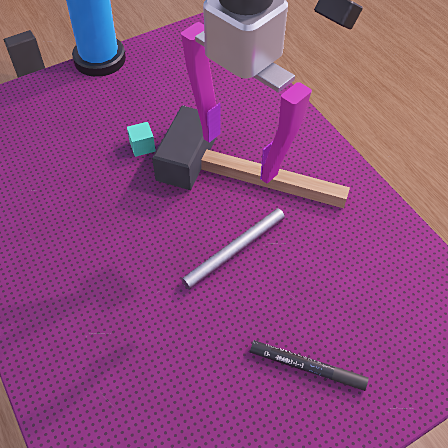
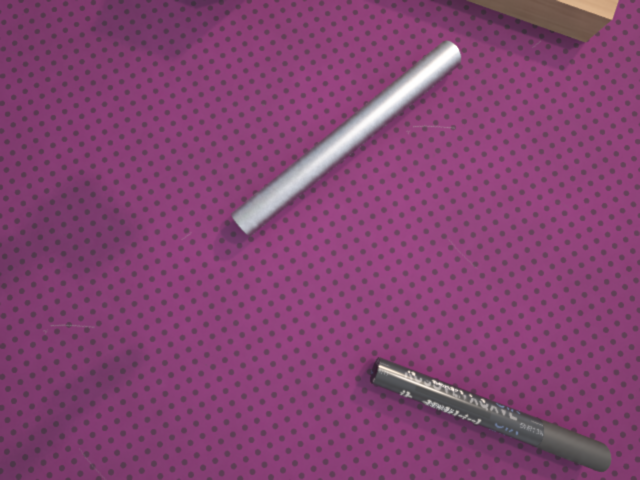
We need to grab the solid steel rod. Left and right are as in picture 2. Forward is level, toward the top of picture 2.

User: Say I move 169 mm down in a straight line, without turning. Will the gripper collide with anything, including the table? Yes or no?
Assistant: No
